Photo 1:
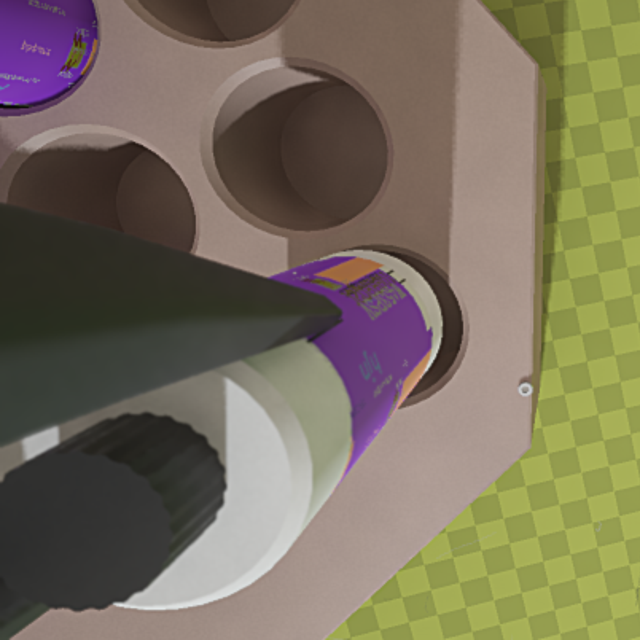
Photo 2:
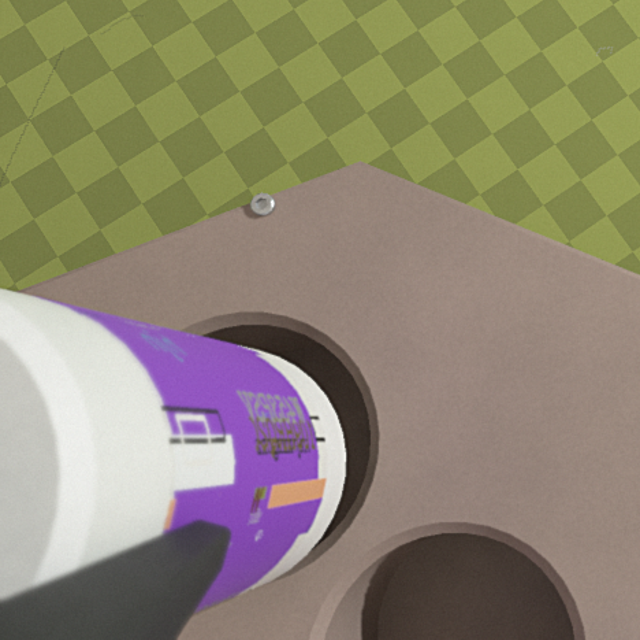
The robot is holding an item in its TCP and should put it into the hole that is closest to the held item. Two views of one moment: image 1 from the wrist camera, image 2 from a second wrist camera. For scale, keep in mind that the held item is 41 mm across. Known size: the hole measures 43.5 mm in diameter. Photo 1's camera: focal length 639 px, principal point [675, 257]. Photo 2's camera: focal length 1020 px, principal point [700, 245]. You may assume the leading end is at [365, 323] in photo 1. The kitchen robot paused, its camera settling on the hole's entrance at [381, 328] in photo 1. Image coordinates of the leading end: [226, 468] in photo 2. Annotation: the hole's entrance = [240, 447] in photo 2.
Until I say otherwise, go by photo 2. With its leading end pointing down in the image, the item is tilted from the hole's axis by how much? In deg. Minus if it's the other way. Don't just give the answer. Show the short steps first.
Leading end at [226, 468]
50 mm back along its center line: [71, 481]
If it were straight, that would be at [65, 475]
The difference has a component of 5.7 px down in the image
At about 8.42 px/mm, that's 5.7 / 8.42 = 0.7 mm
Its back end leans asin(0.7 / 50) = 1° that way, so its leading end points up in the image
So: -1
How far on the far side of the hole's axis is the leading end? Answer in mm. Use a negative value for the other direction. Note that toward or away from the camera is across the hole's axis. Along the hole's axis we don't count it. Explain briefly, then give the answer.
Photo 2: leading end at [226, 468], hole at [240, 447]
Photo 1: leading end at [365, 323], hole at [381, 328]
Let g be the gap along the axis, d the offset away from photo 2's camera, and s the offset downward in photo 2
s ≈ 3.6 mm
In photo 2 it looks 2.0 mm out along the axis: 0.35 g + 0.94 d - 0.02 s = 2.0
In photo 1 it looks 1.8 mm out along the axis: 0.36 g - 0.84 d + 0.41 s = 1.8
Solving: g = 3.2 mm, d = 1.0 mm
So: 1.0
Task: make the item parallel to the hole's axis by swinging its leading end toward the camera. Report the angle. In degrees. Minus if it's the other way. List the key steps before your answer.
Leading end at [226, 468]
50 mm back along its center line: [71, 481]
If it were straight, that would be at [65, 475]
The difference has a component of 6.6 px toward the camera
At about 8.45 px/mm, that's 6.6 / 8.45 = 0.8 mm
Its back end leans asin(0.8 / 50) = 1° that way, so its leading end points away from the camera
So: 1
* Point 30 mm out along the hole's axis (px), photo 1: [342, 360]
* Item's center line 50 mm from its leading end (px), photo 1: [279, 386]
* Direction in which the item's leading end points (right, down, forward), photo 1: [-0.13, -0.15, 0.98]
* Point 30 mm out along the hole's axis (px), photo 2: [162, 446]
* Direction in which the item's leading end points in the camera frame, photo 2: [-0.08, 0.18, 0.98]
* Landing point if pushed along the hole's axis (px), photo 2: [233, 468]
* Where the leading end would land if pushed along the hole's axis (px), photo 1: [369, 320]
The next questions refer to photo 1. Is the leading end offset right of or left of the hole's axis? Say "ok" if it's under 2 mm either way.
Left
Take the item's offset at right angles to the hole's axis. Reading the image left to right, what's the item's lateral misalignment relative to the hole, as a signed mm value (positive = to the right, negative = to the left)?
-2.9 mm
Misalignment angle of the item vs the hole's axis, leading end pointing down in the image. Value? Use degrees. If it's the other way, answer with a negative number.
0
